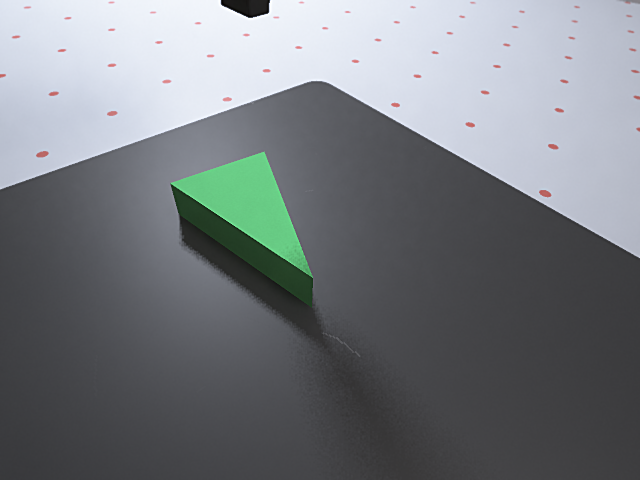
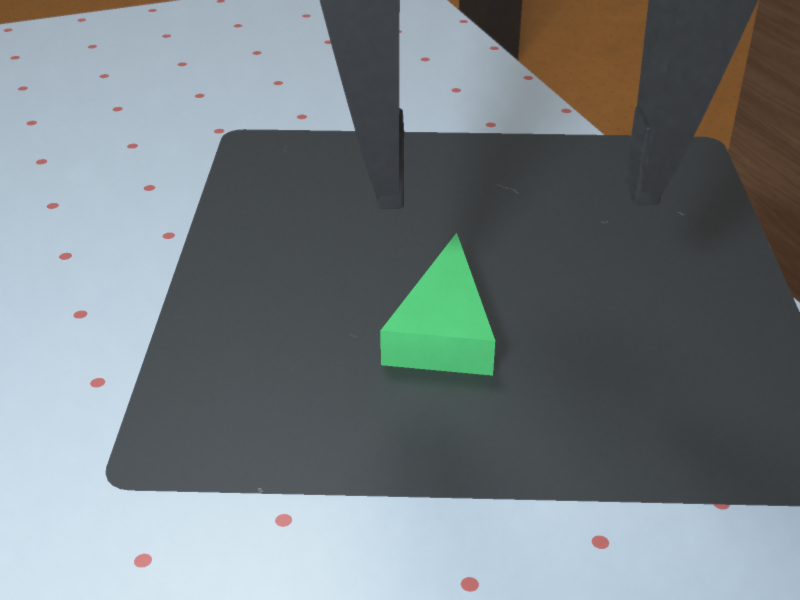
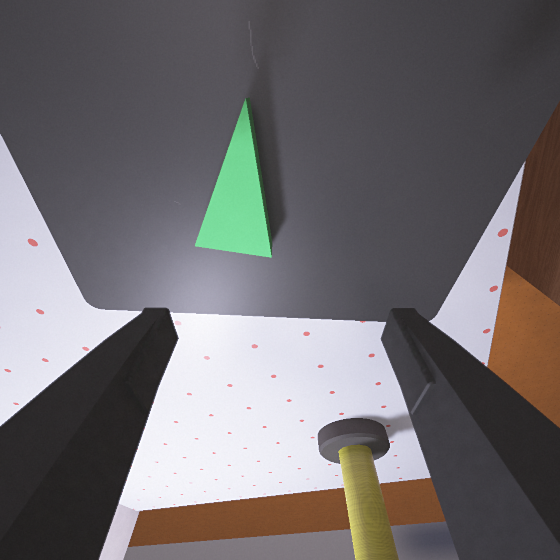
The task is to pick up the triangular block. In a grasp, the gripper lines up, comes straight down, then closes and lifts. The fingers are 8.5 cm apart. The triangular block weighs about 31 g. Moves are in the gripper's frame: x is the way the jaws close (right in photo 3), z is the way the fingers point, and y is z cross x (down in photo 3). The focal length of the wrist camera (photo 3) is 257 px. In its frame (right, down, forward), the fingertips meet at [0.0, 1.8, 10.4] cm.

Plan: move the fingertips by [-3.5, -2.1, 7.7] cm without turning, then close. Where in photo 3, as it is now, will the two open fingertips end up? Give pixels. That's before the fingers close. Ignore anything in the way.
[151, 206] and [292, 206]

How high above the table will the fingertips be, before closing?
0.6 cm

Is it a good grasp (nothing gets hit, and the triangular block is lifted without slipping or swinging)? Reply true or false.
true

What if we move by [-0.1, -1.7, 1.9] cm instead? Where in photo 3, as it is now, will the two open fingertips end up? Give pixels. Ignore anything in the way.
[178, 262] and [377, 263]

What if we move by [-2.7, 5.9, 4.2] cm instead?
[176, 340] and [303, 340]

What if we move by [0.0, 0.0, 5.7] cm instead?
[207, 253] and [352, 253]

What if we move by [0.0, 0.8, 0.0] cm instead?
[179, 337] and [380, 337]

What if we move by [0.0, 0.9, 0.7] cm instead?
[184, 326] and [375, 327]

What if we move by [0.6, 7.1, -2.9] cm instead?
[203, 473] and [382, 473]

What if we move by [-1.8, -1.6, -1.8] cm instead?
[85, 329] and [359, 330]

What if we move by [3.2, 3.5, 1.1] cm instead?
[259, 355] and [422, 356]
